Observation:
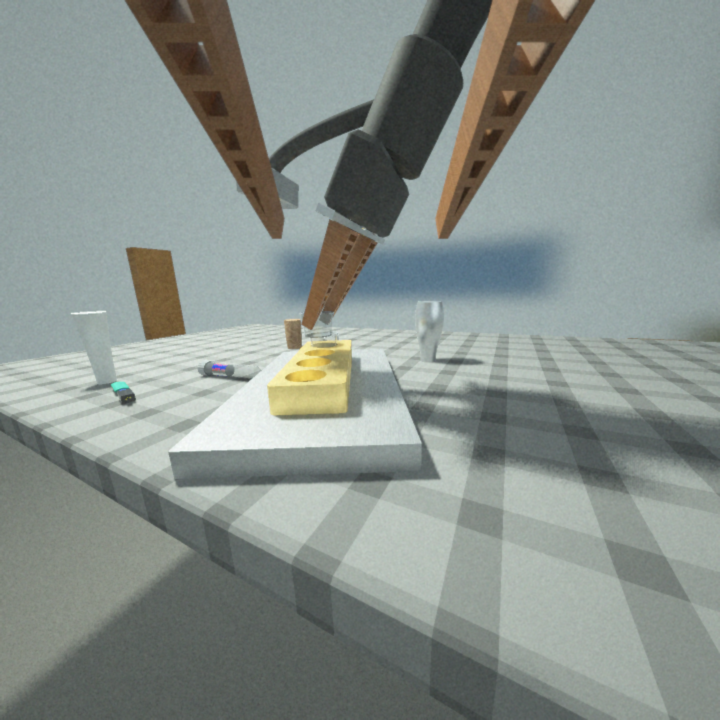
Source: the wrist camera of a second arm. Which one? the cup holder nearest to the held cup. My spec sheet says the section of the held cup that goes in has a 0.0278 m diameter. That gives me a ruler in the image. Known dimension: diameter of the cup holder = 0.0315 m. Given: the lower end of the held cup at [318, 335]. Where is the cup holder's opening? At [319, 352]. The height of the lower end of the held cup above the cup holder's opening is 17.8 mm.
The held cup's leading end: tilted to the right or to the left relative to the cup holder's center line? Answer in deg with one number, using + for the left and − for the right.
0.0

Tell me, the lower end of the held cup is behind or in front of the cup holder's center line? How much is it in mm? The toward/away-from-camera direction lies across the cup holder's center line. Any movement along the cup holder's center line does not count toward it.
Unclear from this view: somewhere between 14.0 mm in front and 6.0 mm behind. A closer look or another angle would help.

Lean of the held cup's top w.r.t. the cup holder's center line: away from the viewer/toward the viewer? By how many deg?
0.0°
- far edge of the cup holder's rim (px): [319, 349]
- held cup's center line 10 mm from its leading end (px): [317, 325]
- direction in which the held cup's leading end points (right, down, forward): [0.03, 0.97, 0.25]
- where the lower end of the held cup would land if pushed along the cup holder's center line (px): [319, 352]
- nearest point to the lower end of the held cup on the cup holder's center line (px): [318, 335]
